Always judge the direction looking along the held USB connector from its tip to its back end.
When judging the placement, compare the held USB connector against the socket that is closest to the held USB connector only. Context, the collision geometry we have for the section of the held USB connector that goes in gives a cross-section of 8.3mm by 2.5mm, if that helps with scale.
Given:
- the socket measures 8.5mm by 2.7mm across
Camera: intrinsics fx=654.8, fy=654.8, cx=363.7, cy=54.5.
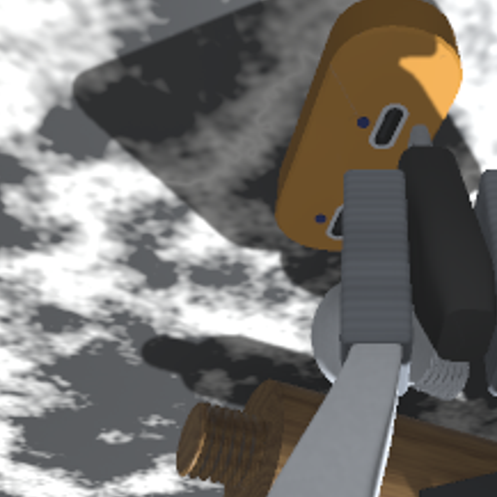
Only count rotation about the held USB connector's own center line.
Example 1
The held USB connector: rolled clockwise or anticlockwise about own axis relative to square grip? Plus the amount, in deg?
9° anticlockwise
